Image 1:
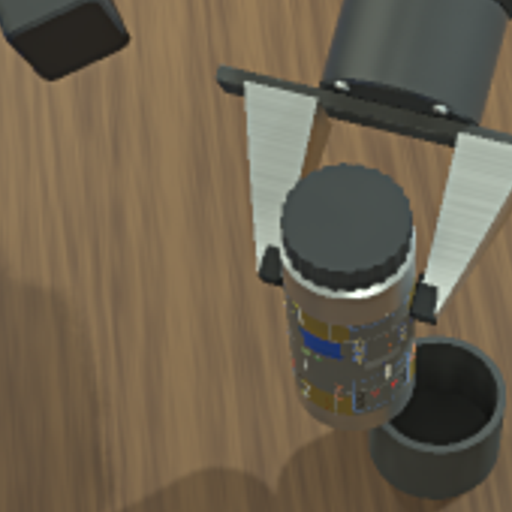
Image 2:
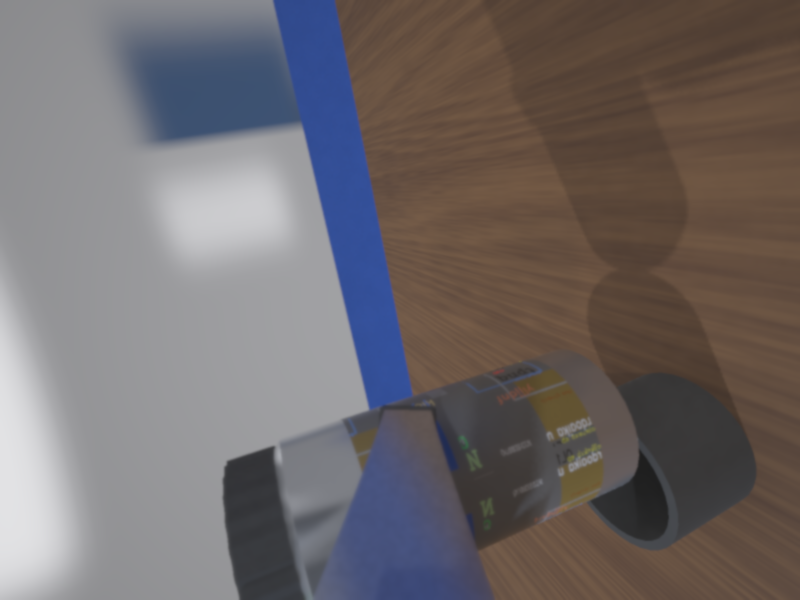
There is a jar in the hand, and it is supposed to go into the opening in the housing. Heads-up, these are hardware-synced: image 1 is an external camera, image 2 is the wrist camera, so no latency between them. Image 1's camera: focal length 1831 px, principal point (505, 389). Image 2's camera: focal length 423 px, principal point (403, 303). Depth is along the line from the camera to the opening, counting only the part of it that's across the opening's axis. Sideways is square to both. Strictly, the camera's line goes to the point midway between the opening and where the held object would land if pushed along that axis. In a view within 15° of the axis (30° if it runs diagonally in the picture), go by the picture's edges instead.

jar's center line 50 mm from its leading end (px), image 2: (448, 466)
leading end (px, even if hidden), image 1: (354, 380)
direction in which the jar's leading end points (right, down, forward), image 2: [0.93, -0.24, 0.28]
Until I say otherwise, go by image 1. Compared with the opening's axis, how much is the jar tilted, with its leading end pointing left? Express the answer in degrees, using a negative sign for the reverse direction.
-1.3
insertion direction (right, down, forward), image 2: [0.91, -0.27, 0.31]
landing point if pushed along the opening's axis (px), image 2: (612, 401)
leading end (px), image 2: (585, 414)
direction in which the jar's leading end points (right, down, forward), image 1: [-0.05, 0.49, 0.87]
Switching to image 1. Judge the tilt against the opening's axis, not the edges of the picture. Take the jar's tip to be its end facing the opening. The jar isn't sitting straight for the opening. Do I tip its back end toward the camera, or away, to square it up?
Away
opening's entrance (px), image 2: (609, 474)
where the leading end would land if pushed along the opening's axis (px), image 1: (354, 396)
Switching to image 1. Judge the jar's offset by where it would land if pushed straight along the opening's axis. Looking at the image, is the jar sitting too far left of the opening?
Yes
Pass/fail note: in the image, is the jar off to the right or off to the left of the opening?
Off to the left
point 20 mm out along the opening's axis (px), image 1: (440, 365)
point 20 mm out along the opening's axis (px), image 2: (566, 497)
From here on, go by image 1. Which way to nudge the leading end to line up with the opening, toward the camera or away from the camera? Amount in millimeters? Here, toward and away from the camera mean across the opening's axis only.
away, 3.2 mm
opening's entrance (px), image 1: (438, 393)
